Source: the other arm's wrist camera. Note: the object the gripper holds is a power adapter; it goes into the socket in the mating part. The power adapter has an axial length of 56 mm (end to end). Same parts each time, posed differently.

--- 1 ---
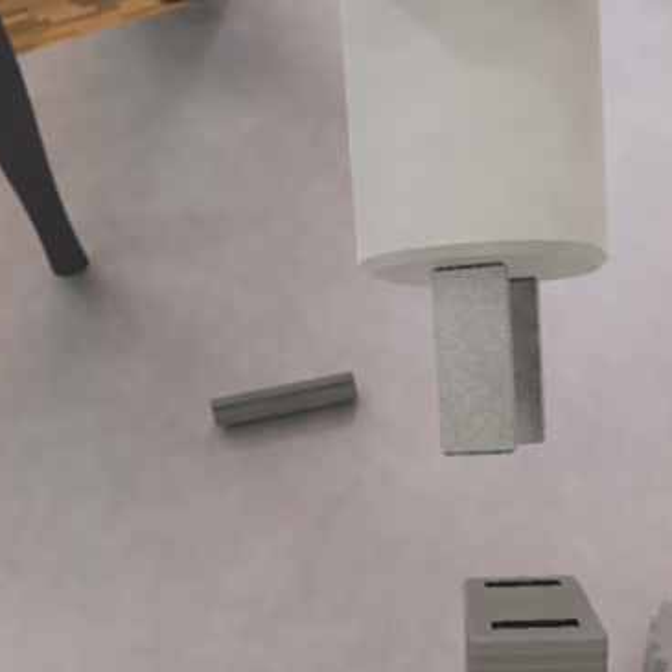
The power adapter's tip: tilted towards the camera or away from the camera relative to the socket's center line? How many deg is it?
3.3 deg towards

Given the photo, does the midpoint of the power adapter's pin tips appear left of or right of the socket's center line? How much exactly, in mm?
2.5 mm left

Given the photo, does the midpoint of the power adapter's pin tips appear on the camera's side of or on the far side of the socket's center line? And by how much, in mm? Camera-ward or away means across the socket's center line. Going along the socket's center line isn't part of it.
7.7 mm to the far side
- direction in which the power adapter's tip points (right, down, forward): [0.06, 0.99, 0.13]
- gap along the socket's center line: 12.3 mm

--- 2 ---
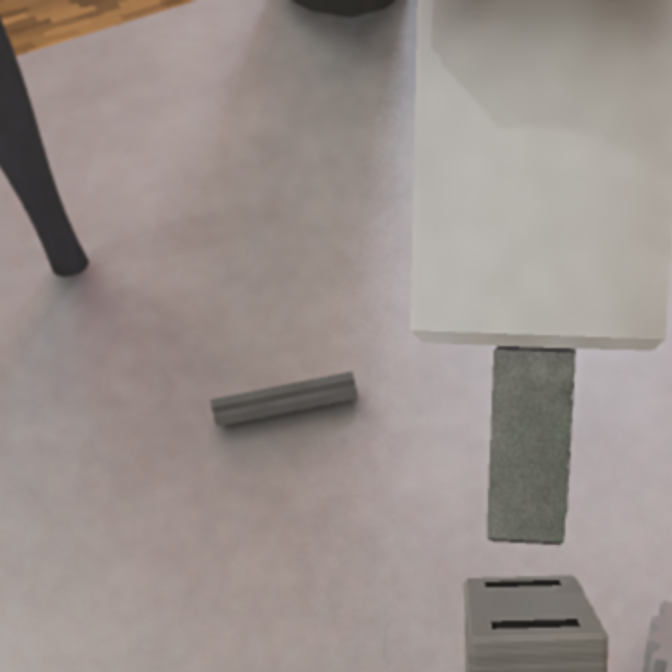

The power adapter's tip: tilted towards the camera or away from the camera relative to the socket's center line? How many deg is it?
0.3 deg towards

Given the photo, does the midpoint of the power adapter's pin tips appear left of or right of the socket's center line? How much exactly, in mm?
0.2 mm right

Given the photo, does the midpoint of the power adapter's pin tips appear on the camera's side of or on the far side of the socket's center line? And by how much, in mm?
3.1 mm to the far side
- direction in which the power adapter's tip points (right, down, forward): [-0.03, 0.98, 0.19]
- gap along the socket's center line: 5.9 mm

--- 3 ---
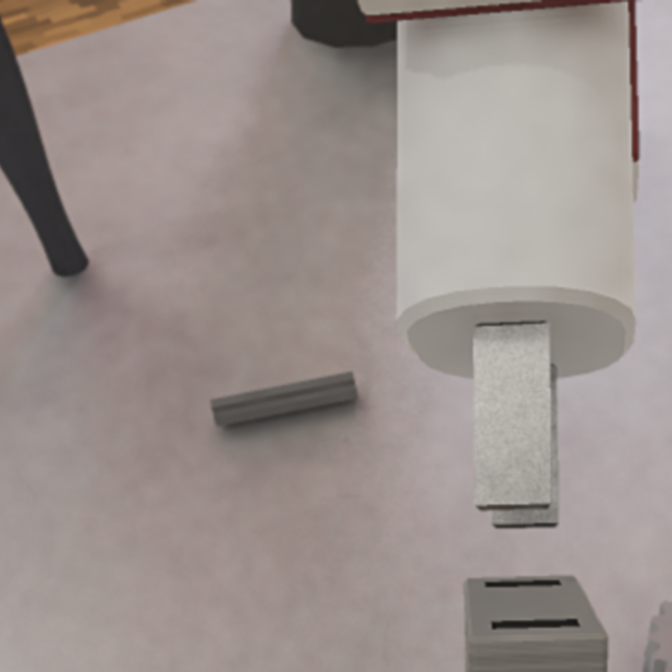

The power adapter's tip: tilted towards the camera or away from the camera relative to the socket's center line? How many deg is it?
18.3 deg towards

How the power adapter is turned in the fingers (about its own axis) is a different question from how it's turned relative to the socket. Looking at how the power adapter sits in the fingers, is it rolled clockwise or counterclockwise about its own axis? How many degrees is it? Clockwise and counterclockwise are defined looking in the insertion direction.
0.0 deg

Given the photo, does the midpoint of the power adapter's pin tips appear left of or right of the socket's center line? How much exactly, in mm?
0.7 mm left

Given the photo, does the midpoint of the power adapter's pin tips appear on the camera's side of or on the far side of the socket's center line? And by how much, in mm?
3.4 mm to the far side
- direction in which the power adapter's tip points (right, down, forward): [0.00, 0.99, -0.12]
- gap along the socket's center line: 6.6 mm

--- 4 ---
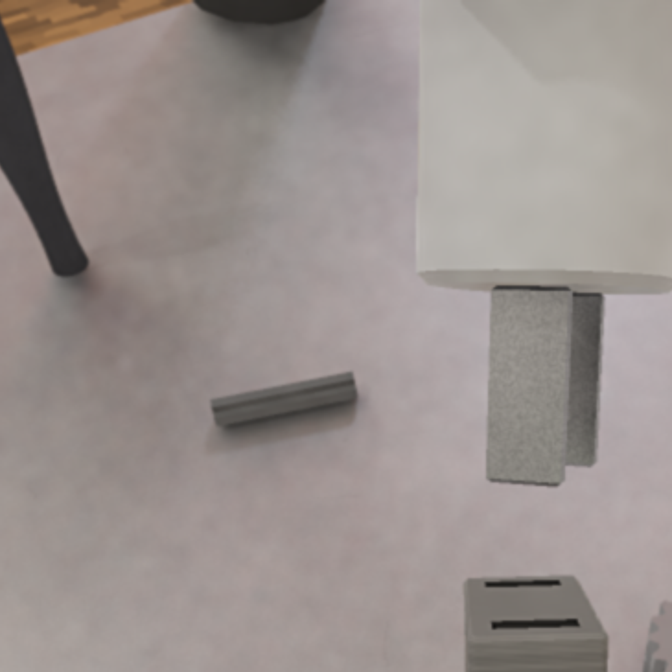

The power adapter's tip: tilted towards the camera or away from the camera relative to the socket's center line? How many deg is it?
0.1 deg away

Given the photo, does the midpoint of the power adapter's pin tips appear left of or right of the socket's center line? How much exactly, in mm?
1.5 mm right

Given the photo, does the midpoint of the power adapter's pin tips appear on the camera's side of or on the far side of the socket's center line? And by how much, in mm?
4.0 mm to the far side
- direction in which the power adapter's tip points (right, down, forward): [-0.03, 0.98, 0.20]
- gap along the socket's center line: 10.6 mm

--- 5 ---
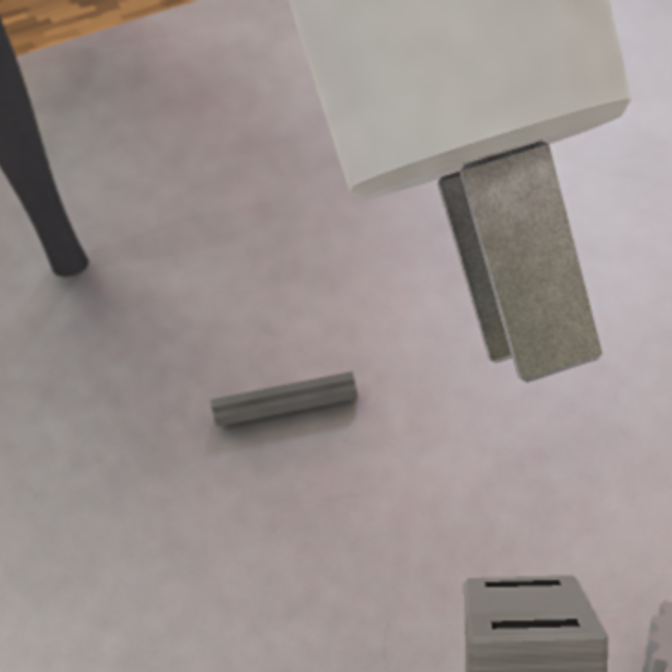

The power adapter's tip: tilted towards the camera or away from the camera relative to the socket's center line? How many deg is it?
8.2 deg away

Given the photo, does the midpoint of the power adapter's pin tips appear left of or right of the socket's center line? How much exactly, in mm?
1.3 mm right

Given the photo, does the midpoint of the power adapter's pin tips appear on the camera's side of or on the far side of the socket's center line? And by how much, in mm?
1.7 mm to the camera's side
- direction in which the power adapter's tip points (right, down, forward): [0.28, 0.91, 0.30]
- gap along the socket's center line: 20.5 mm

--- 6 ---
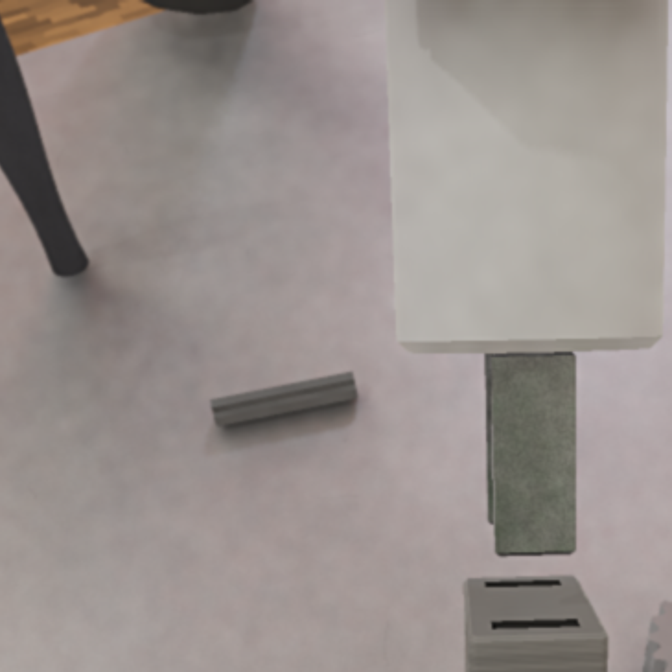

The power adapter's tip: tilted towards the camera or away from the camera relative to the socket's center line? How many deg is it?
0.0 deg

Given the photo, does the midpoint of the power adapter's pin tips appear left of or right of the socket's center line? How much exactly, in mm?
0.0 mm

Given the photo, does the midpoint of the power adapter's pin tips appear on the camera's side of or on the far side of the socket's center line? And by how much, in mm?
0.0 mm
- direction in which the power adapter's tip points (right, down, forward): [0.02, 0.98, 0.19]
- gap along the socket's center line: 5.7 mm

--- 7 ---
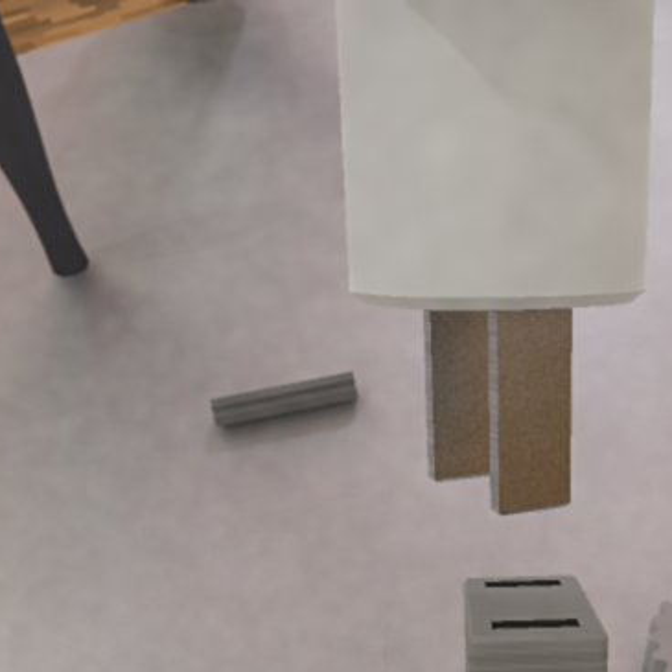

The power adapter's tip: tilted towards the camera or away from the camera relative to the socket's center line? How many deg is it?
4.5 deg away

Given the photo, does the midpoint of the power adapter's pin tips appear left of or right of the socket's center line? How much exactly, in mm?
2.7 mm left

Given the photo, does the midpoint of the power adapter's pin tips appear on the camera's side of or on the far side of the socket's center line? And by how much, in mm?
0.2 mm to the camera's side
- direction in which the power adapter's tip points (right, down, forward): [0.01, 0.96, 0.27]
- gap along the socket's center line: 9.6 mm

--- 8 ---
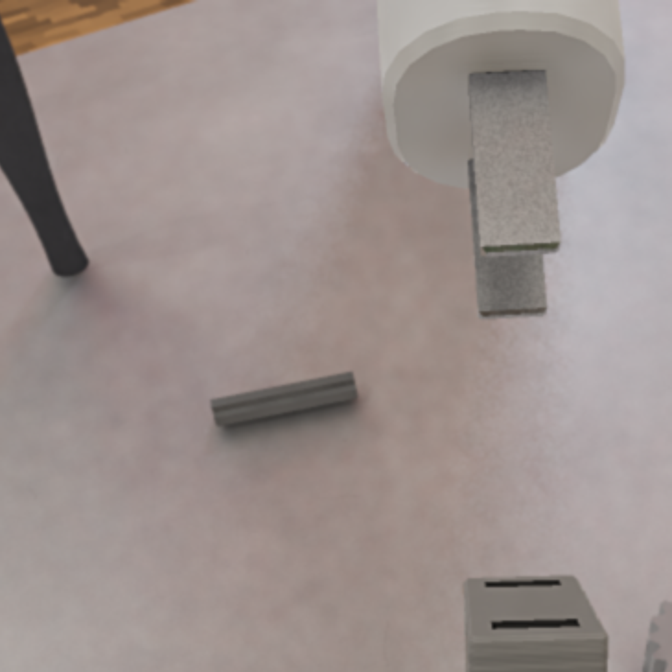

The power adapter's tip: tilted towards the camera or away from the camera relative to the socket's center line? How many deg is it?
21.7 deg towards

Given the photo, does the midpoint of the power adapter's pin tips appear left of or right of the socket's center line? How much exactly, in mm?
0.7 mm left

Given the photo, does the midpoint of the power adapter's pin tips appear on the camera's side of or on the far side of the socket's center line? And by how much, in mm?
4.4 mm to the far side
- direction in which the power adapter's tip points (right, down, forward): [0.07, 0.98, -0.19]
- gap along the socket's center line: 26.6 mm
